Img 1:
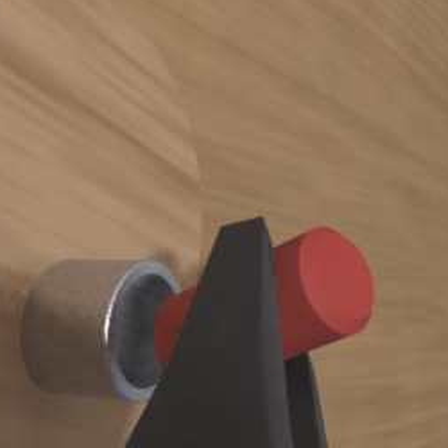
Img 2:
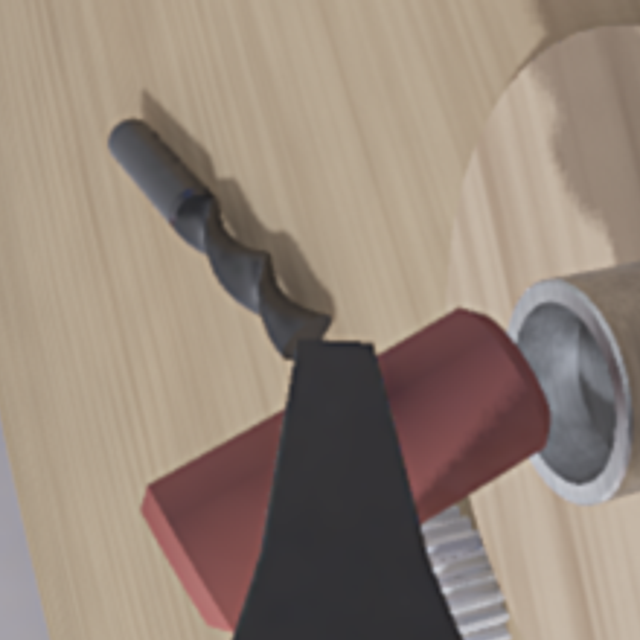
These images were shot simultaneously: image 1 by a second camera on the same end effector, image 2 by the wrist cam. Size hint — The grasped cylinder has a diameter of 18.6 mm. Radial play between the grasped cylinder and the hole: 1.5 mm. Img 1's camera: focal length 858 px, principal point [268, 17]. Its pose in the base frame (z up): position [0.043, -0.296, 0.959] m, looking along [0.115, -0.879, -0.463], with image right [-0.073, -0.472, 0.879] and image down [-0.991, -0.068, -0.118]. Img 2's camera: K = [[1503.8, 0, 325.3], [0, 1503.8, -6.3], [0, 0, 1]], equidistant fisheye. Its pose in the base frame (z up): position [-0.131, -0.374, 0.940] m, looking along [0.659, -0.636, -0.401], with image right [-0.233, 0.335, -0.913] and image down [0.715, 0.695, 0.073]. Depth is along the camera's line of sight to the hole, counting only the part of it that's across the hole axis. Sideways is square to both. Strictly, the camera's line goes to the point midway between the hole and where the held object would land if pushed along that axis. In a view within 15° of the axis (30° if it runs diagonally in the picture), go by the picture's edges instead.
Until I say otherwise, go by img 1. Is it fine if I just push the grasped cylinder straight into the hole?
No. Swing the grasped cylinder's rear end 17.3° toward the bottom of the picture and 16.7° to the far side, pivoting on its tip. Move the grasped cylinder 2.2 mm toward the top of the picture and 3.5 mm to the near side. Then slide it straight in.
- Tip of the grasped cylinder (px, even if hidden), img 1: [183, 344]
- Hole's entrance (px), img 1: [148, 330]
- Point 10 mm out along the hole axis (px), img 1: [191, 332]
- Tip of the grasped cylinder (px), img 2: [514, 369]
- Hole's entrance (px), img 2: [562, 393]
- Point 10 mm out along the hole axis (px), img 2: [486, 411]
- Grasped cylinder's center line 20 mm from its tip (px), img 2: [359, 462]
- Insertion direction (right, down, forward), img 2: [0.91, -0.07, 0.40]
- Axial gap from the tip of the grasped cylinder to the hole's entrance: 6.2 mm
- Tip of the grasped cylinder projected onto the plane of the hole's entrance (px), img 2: [562, 359]
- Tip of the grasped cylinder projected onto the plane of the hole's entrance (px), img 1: [157, 342]
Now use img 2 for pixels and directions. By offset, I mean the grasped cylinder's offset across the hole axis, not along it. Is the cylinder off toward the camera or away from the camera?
toward the camera
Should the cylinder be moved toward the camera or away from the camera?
away from the camera
